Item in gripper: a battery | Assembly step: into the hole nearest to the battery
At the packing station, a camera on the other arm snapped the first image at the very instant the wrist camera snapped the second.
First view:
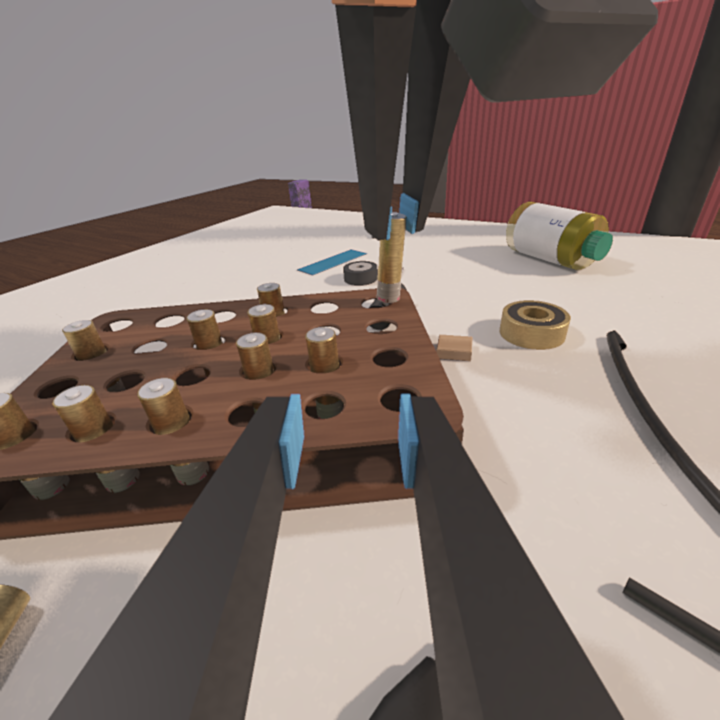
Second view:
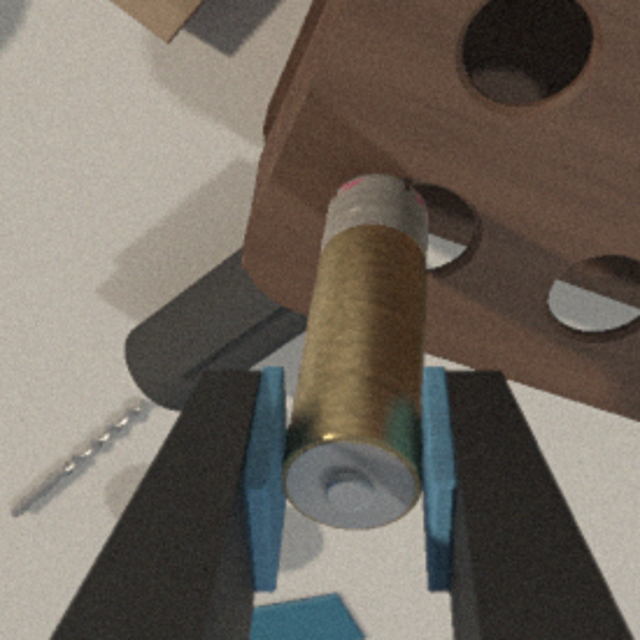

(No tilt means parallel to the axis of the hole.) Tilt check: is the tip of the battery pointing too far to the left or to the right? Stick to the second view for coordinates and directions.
right

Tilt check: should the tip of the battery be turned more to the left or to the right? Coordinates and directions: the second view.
left

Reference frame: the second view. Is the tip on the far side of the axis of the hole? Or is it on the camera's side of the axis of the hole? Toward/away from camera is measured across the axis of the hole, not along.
Camera's side

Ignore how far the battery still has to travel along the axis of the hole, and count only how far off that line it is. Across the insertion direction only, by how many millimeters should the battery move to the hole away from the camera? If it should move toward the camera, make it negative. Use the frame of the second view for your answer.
+6.0 mm

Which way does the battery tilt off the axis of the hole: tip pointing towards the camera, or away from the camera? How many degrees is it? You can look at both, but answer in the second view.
4 degrees away
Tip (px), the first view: (387, 298)
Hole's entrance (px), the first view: (375, 302)
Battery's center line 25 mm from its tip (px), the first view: (390, 259)
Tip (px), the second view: (378, 216)
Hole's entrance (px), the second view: (418, 234)
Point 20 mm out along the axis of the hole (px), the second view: (423, 326)
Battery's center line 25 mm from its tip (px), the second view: (366, 328)
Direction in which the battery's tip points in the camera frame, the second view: [0.06, -0.60, 0.80]
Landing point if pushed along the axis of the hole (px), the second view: (378, 203)
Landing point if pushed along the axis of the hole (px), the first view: (388, 302)
